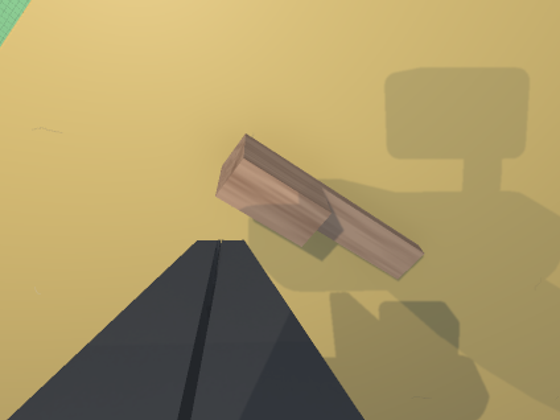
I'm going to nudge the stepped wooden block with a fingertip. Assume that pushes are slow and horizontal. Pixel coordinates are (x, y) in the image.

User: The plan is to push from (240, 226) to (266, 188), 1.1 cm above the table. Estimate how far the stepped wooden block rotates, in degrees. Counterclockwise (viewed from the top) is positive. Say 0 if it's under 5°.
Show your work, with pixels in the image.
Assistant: In the image, it goes mostly up.
The center of mass is at (298, 201). Projected to the push's height, it's at (297, 197).
The push's line passes left of the center of mass.
Pushing up, left of the center of mass, turns it clockwise.
Answer: -14
